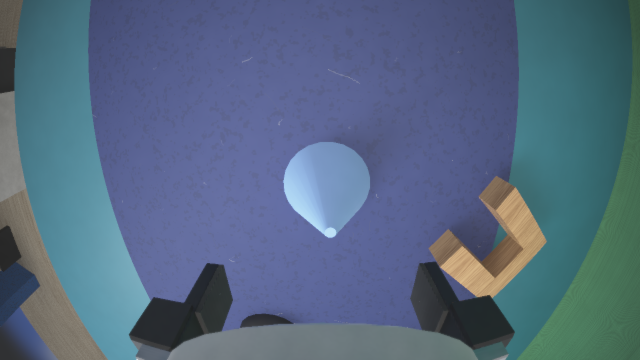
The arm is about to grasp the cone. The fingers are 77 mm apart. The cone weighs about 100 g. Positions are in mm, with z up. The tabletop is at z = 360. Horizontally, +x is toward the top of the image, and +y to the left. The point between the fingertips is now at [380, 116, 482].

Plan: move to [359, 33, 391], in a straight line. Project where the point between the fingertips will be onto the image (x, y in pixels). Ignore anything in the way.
[427, 221]

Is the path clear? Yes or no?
No
